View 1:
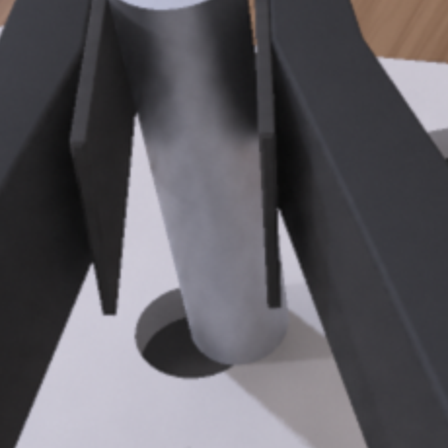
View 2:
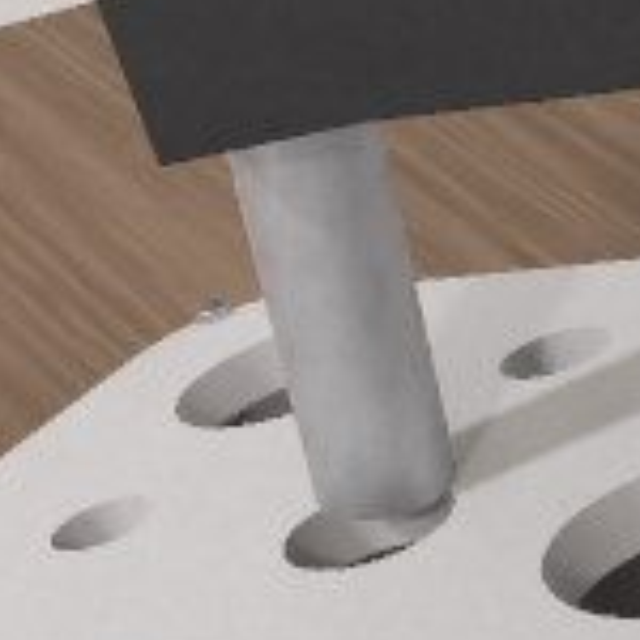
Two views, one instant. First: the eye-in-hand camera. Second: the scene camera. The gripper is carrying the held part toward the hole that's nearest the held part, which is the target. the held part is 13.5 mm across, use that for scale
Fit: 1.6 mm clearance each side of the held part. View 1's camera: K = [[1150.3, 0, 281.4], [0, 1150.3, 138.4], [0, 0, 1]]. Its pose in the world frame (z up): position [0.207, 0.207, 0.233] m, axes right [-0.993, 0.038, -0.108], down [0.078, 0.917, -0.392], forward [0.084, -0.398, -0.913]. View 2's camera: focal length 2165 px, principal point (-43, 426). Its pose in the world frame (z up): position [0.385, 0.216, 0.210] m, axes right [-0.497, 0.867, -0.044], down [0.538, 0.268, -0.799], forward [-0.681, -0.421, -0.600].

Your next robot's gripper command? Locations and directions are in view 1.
Swing the held part's tail end 4° right and 8° to the far side, pivoting on its tip. Move the held part 6.1 mm left. Then slide it straight in.
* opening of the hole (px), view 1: (195, 329)
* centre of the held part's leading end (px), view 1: (239, 321)
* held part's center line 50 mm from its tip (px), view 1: (191, 62)
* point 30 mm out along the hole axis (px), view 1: (177, 166)
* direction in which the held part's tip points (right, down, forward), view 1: [0.07, 0.66, 0.75]
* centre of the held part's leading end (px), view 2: (385, 482)
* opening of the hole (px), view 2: (368, 524)
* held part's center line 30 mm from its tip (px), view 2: (316, 195)
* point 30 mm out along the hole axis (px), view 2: (259, 232)
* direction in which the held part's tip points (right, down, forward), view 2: [0.29, 0.86, 0.41]
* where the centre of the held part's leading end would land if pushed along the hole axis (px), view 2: (389, 493)
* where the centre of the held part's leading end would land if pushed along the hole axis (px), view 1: (240, 327)

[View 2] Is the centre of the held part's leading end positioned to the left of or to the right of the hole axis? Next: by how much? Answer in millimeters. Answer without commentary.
right, 2.9 mm

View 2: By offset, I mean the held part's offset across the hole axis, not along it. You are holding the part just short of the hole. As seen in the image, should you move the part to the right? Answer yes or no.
No
